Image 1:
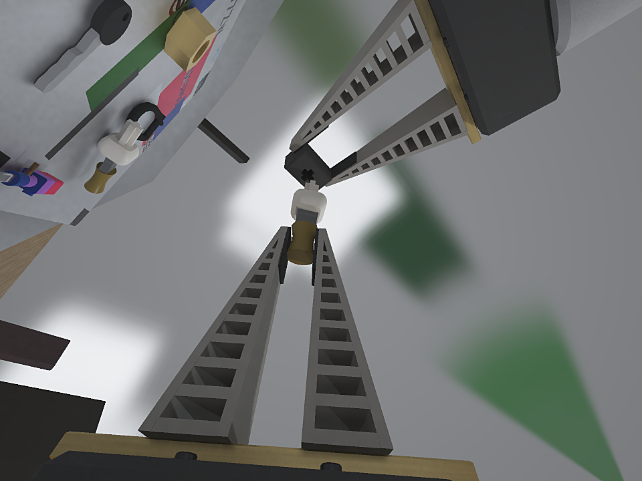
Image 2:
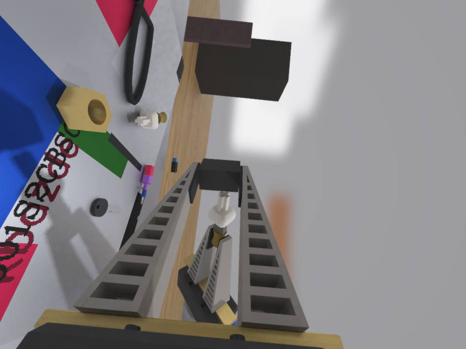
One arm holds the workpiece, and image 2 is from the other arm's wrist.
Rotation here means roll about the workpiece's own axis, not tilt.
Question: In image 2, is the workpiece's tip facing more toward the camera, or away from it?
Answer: Toward

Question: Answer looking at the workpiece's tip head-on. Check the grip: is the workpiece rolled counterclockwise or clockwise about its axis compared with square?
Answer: Counterclockwise

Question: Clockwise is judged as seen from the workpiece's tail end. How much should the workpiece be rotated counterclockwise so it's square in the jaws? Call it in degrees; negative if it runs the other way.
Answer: 11

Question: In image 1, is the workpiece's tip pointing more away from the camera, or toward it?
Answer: Away

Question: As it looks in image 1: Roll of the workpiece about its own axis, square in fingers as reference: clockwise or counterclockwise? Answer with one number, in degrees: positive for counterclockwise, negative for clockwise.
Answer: -11
